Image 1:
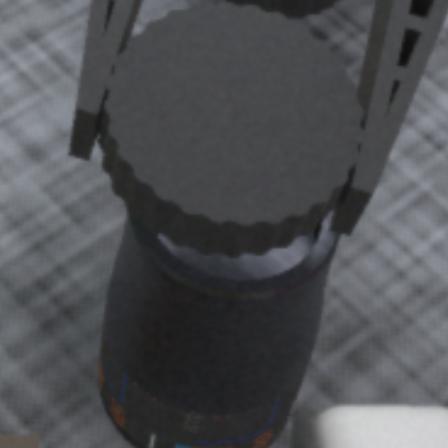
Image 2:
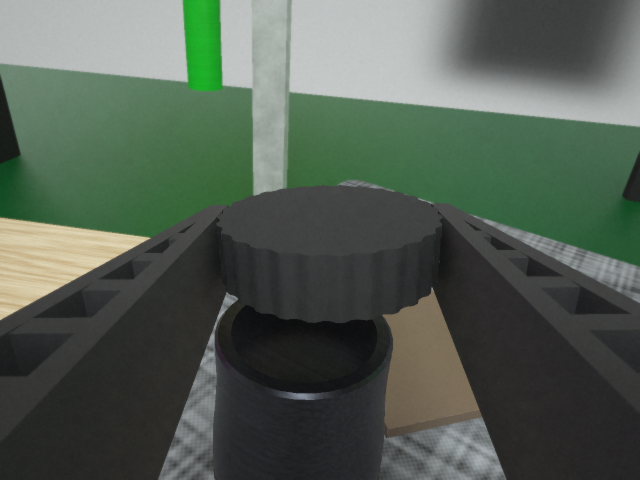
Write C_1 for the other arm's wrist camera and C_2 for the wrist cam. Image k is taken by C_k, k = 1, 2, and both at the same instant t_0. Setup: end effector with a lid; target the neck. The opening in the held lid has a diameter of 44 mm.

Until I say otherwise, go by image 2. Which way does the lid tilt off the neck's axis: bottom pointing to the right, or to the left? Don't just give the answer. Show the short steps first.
Bottom at (329, 267)
10 mm back along its center line: (329, 226)
If it were straight, that would be at (332, 228)
The difference has a component of 3.6 px to the left
At about 4.58 px/mm, that's 3.6 / 4.58 = 0.8 mm
Its top leans asin(0.8 / 10) = 5° that way, so its bottom points to the right
So: right
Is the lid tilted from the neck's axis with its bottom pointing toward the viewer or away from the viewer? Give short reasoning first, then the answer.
If it were straight, the lid would be seen about 58° from end-on
It's seen about 66° from end-on
Its top leans 66 - 58 = 8° away from the viewer, so its bottom points toward the viewer
So: toward
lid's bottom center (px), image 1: (223, 144)
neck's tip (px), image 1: (235, 205)
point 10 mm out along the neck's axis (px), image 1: (242, 175)
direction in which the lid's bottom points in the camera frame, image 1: [-0.10, 0.48, 0.87]
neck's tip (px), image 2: (305, 328)
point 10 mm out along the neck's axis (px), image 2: (306, 295)
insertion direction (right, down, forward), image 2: [-0.07, 0.88, 0.48]
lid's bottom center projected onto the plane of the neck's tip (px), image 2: (324, 329)
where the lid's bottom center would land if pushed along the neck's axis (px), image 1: (212, 200)
